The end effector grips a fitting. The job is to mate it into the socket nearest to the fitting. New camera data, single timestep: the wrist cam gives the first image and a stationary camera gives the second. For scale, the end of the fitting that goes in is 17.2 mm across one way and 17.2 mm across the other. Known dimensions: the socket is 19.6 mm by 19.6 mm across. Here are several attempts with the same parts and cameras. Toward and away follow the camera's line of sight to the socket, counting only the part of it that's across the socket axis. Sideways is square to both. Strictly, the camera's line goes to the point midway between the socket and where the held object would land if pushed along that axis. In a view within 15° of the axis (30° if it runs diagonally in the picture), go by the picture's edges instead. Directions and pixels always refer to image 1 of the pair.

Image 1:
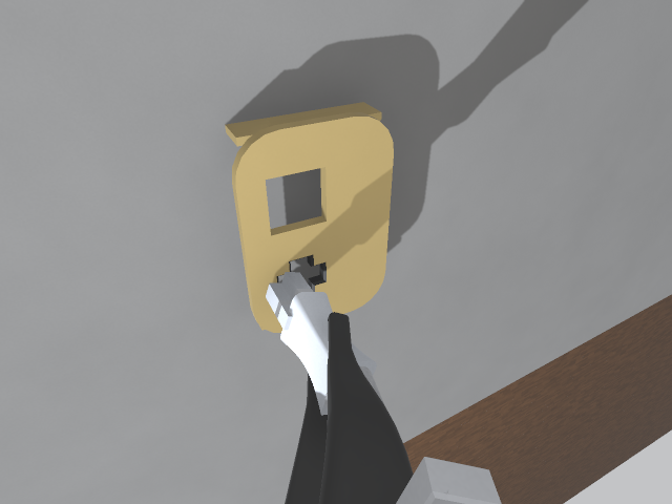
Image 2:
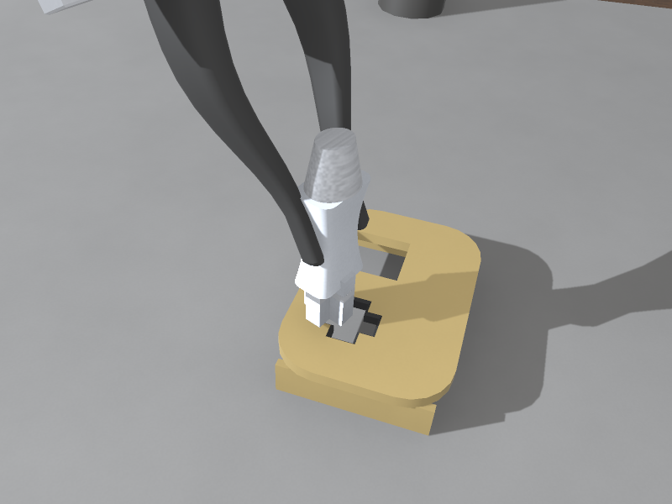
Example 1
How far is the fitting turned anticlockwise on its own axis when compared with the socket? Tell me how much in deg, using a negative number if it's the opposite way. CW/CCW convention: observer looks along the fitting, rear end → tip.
-20

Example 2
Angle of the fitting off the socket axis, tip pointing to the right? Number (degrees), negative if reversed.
0

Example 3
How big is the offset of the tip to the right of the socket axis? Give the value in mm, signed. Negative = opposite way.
-7.6
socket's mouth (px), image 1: (302, 279)
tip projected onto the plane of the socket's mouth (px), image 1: (284, 286)
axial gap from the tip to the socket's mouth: 2.0 mm

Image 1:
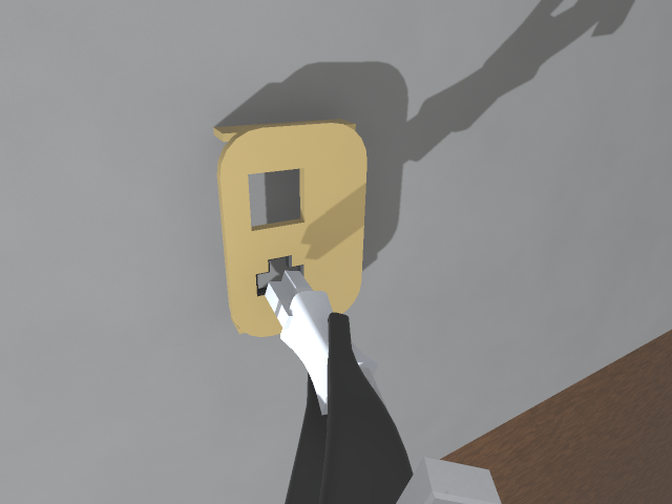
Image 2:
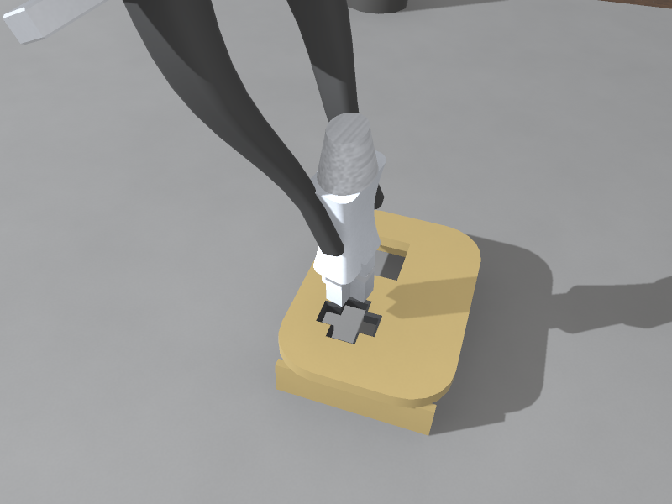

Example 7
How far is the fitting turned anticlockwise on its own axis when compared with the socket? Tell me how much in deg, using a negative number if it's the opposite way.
-14

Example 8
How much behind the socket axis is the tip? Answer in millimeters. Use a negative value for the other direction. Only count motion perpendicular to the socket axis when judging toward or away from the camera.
-4.0

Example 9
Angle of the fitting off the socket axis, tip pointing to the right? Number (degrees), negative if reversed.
6

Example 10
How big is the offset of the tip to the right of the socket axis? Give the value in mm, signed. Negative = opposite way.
-0.3
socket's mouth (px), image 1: (280, 280)
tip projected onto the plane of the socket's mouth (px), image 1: (275, 274)
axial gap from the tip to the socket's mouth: 12.1 mm
